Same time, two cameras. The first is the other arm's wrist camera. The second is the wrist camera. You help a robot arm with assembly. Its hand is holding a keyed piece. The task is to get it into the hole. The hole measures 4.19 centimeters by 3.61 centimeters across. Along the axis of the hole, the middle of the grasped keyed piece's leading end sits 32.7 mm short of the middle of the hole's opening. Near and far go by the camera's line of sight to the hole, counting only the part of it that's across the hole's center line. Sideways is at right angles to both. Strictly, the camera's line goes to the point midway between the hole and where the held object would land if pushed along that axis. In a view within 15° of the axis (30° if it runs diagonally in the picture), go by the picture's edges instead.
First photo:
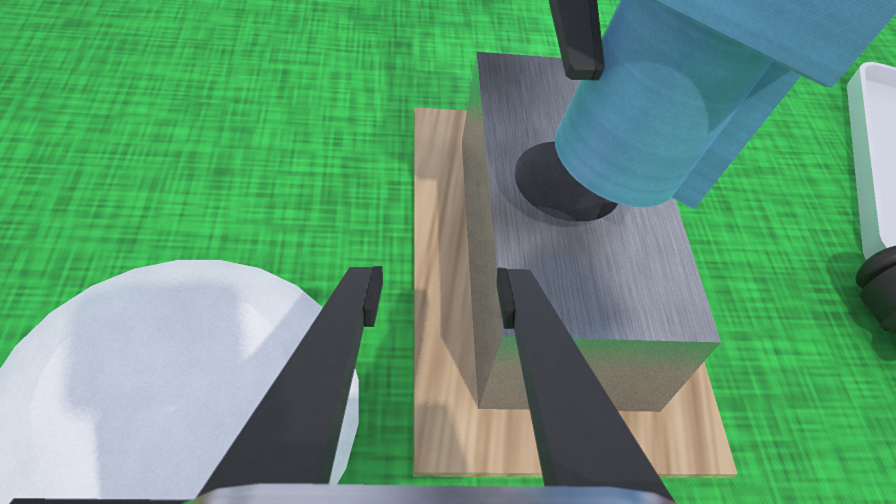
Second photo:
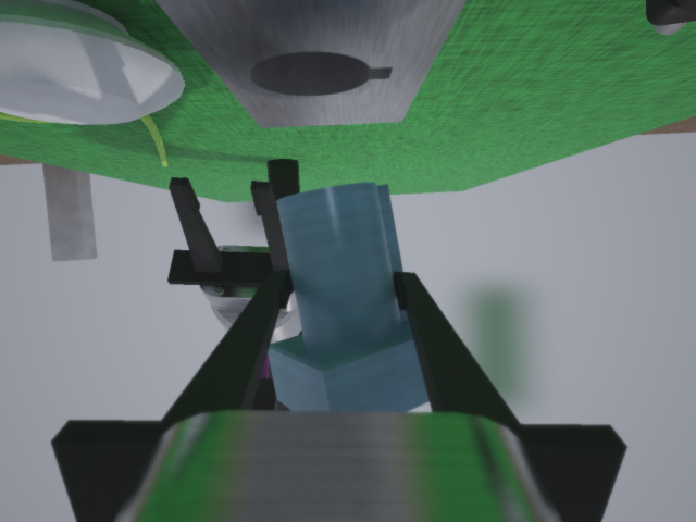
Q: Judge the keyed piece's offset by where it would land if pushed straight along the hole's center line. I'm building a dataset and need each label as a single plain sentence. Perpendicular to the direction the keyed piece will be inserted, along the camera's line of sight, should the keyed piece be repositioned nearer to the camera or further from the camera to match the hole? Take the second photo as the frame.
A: It should be repositioned nearer to the camera.

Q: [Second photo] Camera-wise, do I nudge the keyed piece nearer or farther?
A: nearer

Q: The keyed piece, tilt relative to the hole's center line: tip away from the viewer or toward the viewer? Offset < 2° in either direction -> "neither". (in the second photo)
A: neither

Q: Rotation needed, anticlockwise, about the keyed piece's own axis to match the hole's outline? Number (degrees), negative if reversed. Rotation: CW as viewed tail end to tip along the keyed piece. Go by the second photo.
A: 29.3

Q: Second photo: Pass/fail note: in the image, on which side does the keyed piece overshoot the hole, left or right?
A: Right

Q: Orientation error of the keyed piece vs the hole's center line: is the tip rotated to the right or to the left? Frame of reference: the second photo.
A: left

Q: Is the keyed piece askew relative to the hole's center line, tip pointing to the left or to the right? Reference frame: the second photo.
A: left
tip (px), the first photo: (617, 156)
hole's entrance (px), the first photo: (568, 179)
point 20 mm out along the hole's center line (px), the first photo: (584, 134)
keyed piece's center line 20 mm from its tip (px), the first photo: (652, 98)
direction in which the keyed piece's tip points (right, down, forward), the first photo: [-0.24, 0.60, 0.76]
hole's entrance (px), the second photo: (311, 76)
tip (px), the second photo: (326, 193)
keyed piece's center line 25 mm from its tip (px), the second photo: (339, 261)
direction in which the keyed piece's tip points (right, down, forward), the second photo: [-0.18, -0.98, -0.06]
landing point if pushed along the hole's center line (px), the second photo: (321, 99)
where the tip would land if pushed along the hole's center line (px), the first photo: (584, 232)
